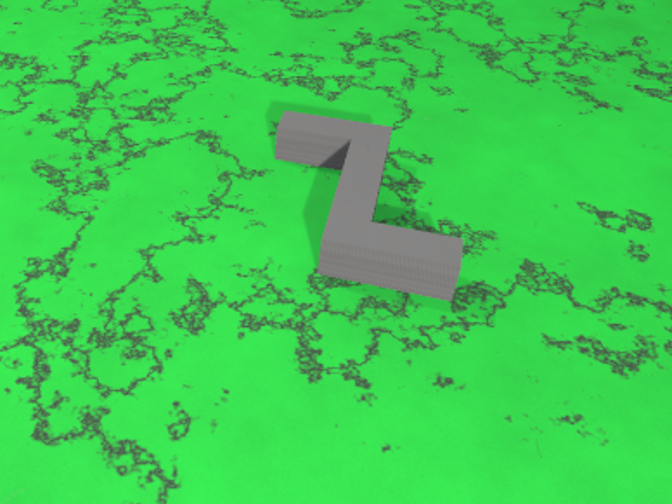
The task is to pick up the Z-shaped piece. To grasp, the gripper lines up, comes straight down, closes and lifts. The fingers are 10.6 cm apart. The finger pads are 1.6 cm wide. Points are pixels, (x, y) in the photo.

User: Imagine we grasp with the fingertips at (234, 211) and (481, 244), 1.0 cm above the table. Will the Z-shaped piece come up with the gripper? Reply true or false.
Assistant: true
